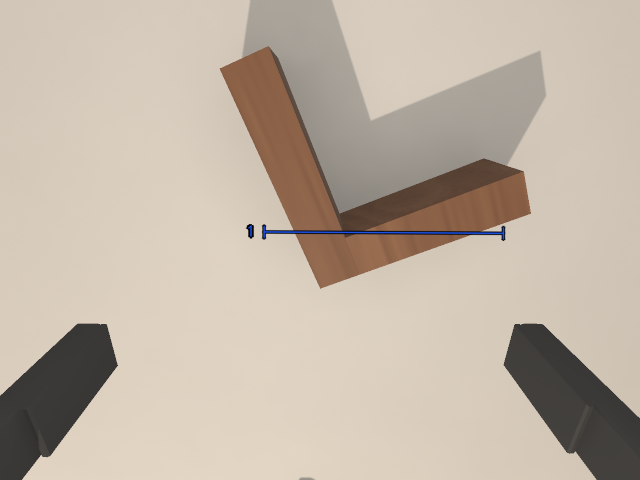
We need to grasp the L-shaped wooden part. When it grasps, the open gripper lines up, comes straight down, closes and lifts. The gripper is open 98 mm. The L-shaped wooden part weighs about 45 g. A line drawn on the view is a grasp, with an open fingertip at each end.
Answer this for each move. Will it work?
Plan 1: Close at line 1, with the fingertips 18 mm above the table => No
